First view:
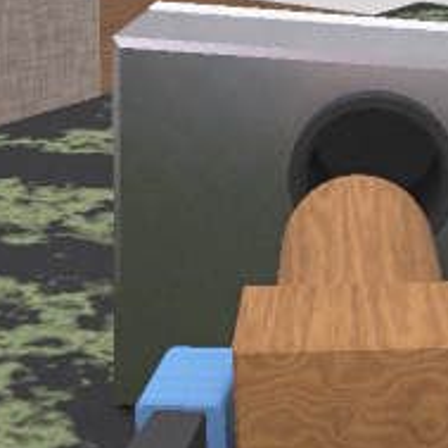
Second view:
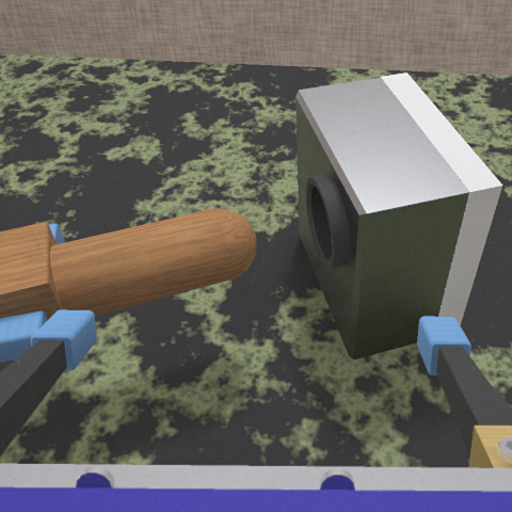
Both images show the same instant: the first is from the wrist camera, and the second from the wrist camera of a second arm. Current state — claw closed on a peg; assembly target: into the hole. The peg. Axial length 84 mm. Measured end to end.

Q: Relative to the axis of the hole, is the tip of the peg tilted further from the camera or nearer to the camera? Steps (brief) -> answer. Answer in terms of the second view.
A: If it were straight, the peg would be seen about 84° from end-on
It's seen about 82° from end-on
Its back end leans 84 - 82 = 2° nearer to the camera, so its tip points further from the camera
Final answer: further
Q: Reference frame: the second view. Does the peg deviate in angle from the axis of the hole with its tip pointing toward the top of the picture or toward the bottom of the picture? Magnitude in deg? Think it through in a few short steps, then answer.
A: Tip at [254, 236]
50 mm back along its center line: [110, 272]
If it were straight, that would be at [109, 266]
The difference has a component of 5.5 px toward the bottom of the picture
At about 2.97 px/mm, that's 5.5 / 2.97 = 1.9 mm
Its back end leans asin(1.9 / 50) = 2° that way, so its tip points toward the top of the picture
Final answer: 2° up
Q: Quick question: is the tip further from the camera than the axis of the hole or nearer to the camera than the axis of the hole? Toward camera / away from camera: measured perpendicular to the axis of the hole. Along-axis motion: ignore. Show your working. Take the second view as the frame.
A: The second view: tip at [254, 236], hole at [318, 223]
The first view: tip at [357, 226], hole at [374, 180]
Let g be the gap along the axis, d the offset away from the second view's camera, and s the offset downward in the second view
s ≈ -0.3 mm
In the second view it looks 23.3 mm out along the axis: 0.98 g + 0.22 d = 23.3
In the first view it looks -2.5 mm across the axis (right is positive): -0.71 d + 0.71 s = -2.5
Solving: g = 23.1 mm, d = 3.2 mm
Final answer: further
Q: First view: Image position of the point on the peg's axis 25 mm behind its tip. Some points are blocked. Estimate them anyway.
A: [360, 277]
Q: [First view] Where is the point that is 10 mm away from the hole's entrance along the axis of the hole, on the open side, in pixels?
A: [373, 195]
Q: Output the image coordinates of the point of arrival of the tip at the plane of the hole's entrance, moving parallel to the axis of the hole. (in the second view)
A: [316, 223]
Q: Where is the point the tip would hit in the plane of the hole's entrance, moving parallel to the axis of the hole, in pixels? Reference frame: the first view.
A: [360, 189]
